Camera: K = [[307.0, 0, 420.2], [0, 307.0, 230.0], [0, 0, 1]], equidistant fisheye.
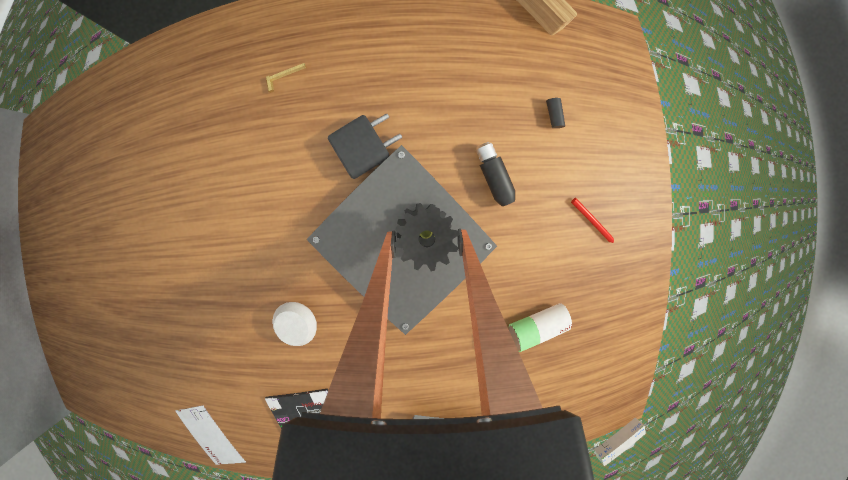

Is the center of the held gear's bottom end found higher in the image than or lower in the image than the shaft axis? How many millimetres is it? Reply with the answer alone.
2.9 mm lower
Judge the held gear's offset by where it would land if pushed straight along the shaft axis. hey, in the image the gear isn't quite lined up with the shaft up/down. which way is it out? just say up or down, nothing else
down
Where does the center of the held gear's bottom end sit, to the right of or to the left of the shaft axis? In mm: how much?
0.6 mm left
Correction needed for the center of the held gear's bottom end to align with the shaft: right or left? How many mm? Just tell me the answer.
0.6 mm right
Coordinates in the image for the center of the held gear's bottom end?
(426, 238)
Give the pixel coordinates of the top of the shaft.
(426, 232)
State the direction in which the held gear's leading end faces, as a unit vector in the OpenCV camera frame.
[0.02, -0.01, 1.00]
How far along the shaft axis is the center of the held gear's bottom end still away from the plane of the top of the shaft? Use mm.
Unclear from nearly end-on: probably 0 to 21 mm. A side view would settle it.
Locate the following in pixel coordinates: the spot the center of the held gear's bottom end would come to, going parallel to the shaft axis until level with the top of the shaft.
(425, 236)
